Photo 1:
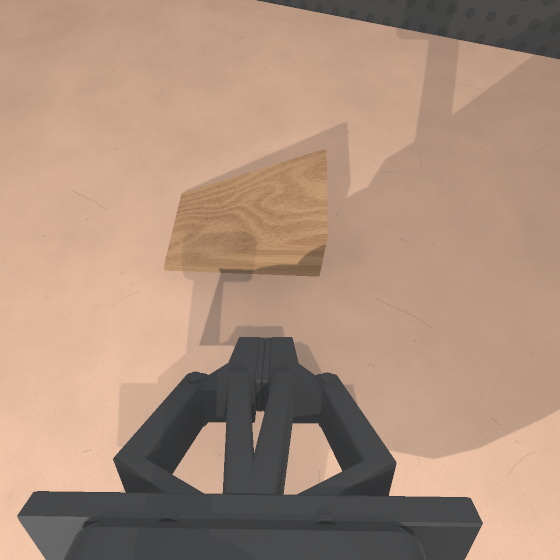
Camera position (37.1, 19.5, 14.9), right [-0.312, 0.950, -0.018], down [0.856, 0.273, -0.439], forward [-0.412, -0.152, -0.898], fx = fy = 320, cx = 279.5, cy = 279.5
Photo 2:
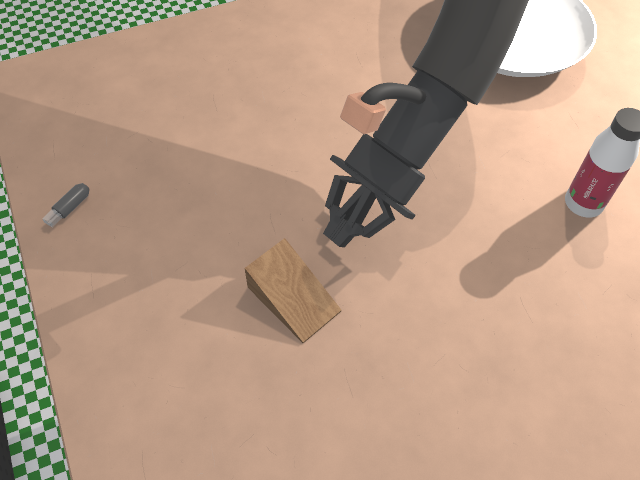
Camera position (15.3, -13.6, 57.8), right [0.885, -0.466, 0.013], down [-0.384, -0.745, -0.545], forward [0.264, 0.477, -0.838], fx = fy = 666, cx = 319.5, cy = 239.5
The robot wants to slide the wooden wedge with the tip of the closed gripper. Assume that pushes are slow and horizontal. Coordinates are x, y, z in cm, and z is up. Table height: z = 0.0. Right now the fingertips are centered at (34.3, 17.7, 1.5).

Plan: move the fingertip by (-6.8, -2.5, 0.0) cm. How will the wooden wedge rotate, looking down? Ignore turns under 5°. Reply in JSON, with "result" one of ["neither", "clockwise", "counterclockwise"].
{"result": "neither"}

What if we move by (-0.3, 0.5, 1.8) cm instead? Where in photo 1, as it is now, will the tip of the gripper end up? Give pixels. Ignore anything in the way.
(279, 337)

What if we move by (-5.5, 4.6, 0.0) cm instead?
(395, 270)

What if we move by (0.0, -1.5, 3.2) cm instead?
(218, 315)

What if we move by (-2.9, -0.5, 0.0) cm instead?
(277, 289)
